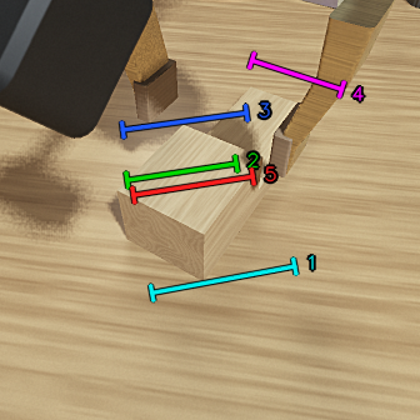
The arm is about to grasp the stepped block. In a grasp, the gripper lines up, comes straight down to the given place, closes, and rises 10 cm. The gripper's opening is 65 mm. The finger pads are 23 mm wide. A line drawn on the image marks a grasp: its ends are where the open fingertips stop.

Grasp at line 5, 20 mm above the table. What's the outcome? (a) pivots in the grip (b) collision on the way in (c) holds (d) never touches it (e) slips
b
